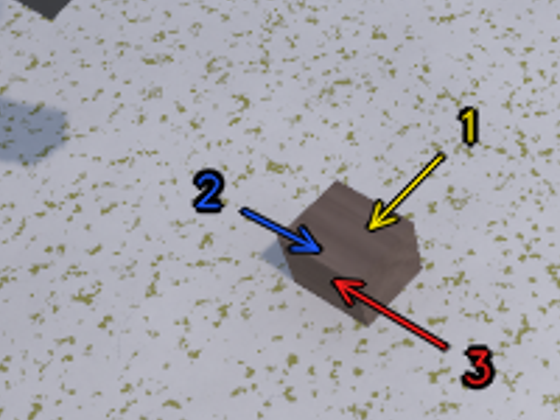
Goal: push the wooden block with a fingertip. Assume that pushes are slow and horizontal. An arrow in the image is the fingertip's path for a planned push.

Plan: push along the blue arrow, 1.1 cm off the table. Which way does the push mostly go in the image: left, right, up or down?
right

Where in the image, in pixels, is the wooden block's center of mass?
[352, 253]

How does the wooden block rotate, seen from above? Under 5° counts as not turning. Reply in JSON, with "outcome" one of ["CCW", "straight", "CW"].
{"outcome": "CCW"}
